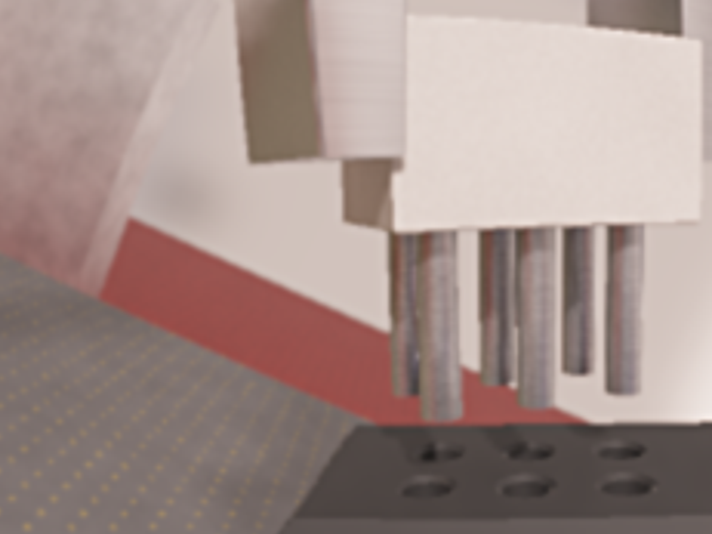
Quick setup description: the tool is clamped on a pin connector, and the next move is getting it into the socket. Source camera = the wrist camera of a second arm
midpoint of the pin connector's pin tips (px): (516, 392)
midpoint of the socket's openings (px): (527, 467)
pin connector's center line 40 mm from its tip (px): (513, 68)
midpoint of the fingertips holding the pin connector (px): (513, 158)
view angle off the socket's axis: 69°
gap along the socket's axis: 9.2 mm
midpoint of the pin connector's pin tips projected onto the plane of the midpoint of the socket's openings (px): (518, 460)
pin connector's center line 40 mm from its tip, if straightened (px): (510, 67)

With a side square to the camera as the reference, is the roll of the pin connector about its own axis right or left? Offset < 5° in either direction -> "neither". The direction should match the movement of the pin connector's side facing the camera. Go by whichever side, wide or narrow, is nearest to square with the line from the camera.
right

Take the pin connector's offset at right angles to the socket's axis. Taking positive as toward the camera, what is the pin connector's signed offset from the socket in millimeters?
-2.5 mm

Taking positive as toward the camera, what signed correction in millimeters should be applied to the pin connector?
+2.5 mm

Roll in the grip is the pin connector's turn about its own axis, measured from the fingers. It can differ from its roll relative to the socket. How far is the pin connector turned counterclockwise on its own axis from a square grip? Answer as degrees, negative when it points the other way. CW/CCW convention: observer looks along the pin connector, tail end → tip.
-15

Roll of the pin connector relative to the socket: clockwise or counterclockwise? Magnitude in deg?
counterclockwise, 26°

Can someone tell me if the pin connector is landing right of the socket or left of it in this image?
It's landing left of it.

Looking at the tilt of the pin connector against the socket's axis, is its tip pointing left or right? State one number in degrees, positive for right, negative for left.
-1
